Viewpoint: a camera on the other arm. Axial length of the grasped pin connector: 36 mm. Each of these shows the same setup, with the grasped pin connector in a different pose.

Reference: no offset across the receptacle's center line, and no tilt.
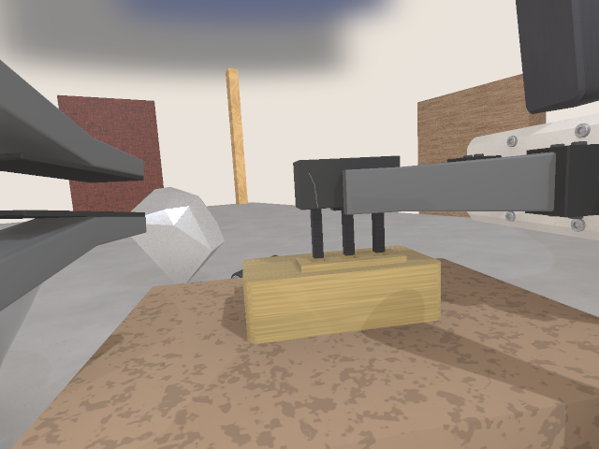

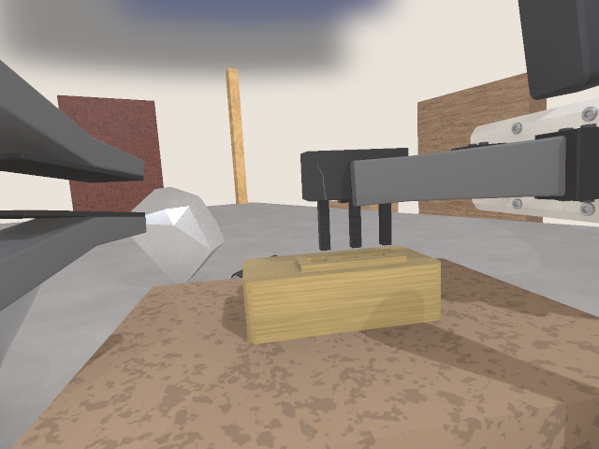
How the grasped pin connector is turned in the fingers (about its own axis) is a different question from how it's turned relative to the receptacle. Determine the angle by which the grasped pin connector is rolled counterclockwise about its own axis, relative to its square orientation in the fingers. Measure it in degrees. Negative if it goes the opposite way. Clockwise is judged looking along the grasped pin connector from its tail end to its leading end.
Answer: 0

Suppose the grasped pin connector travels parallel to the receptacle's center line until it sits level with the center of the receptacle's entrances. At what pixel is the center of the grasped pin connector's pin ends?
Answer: [355, 256]

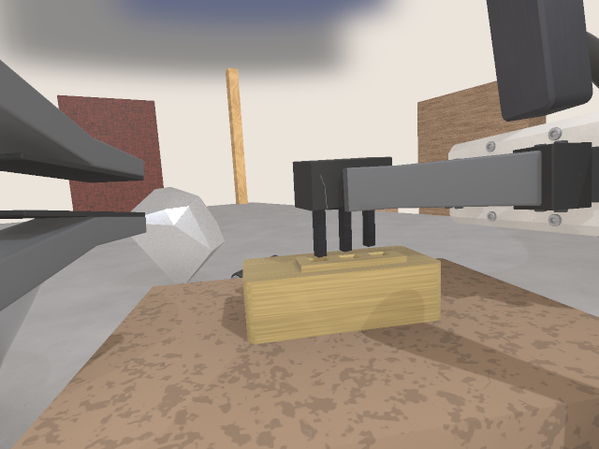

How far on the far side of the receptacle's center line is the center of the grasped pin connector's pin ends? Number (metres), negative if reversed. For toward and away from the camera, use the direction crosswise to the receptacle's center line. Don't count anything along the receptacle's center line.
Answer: 0.0065

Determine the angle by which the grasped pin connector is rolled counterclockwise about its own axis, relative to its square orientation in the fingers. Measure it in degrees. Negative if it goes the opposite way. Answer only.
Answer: 16

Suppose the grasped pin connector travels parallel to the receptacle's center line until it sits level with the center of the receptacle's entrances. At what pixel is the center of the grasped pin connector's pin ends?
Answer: [345, 253]

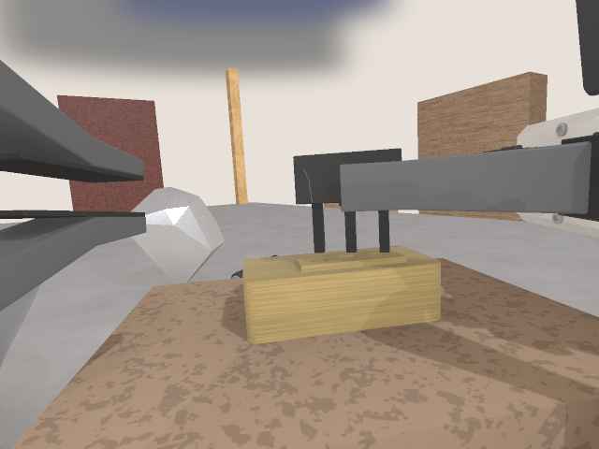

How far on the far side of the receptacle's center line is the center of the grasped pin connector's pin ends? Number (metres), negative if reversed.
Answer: -0.0035

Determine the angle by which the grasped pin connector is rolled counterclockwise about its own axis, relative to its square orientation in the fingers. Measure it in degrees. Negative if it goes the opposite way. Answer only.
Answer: -10

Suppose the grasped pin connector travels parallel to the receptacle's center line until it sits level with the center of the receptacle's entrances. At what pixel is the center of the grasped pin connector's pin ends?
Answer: [351, 258]
